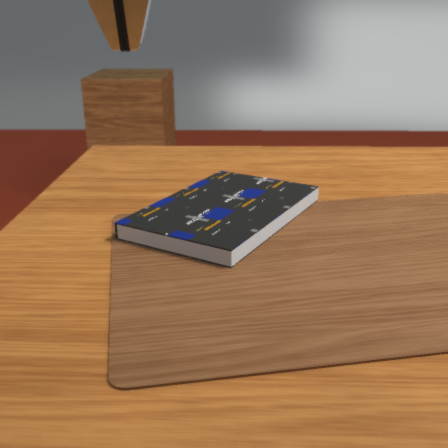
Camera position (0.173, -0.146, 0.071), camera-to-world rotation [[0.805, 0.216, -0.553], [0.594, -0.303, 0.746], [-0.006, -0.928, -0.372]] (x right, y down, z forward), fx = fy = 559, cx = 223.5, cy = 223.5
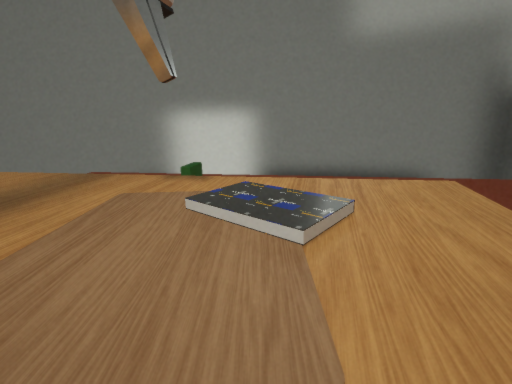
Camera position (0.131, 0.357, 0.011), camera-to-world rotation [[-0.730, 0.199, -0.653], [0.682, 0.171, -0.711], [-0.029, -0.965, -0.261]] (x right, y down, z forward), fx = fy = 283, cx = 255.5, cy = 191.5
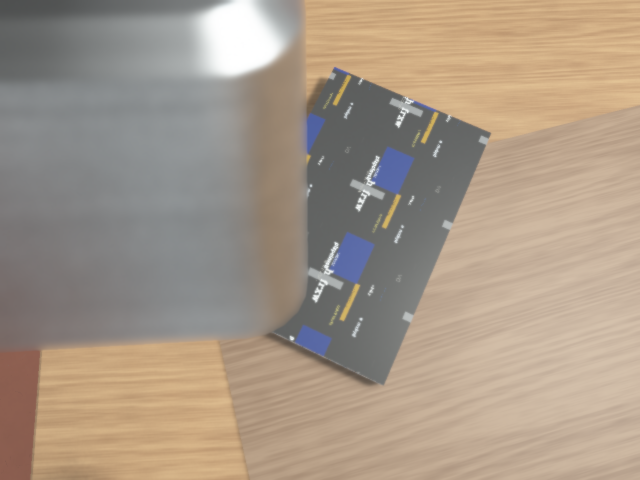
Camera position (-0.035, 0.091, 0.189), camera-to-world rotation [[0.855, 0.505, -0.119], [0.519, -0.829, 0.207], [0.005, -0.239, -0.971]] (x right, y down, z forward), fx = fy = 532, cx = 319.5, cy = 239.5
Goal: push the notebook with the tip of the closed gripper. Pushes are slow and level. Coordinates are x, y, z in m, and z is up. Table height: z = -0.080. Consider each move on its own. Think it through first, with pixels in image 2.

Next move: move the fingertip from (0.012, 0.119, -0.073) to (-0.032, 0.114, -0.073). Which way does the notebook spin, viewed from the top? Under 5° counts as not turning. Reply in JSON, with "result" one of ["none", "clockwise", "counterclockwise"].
Center of mass: (266, 204)
Path: (178, 209) to (214, 198)
Looking along the push, its line passes 0.055 m left of the center of mass.
Pushing on the left turns it clockwise.
Answer: {"result": "clockwise"}

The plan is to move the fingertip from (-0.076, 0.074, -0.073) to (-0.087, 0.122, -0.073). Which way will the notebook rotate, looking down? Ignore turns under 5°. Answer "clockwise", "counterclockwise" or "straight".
Center of mass: (266, 204)
Path: (224, 185) to (257, 190)
Looking along the push, its line passes 0.039 m left of the center of mass.
Pushing on the left turns it clockwise.
Answer: clockwise

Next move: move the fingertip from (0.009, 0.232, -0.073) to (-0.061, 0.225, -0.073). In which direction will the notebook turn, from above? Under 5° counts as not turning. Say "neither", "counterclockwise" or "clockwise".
Center of mass: (266, 204)
Path: (265, 245) to (317, 216)
Looking along the push, its line passes 0.058 m right of the center of mass.
Pushing on the right turns it counterclockwise.
Answer: counterclockwise

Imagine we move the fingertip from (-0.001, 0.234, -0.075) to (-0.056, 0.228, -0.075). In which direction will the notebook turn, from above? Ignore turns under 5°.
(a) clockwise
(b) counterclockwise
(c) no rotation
Center of mass: (266, 204)
Path: (277, 243) to (317, 220)
Looking along the push, its line passes 0.061 m right of the center of mass.
Pushing on the right turns it counterclockwise.
Answer: b

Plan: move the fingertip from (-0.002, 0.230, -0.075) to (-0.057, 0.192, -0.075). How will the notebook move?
Center of mass: (266, 204)
Path: (274, 241) to (285, 211)
Looking along the push, its line passes 0.021 m right of the center of mass.
Pushing on the right turns it counterclockwise.
Answer: It slides, and turns counterclockwise by about 25° (seen from above).
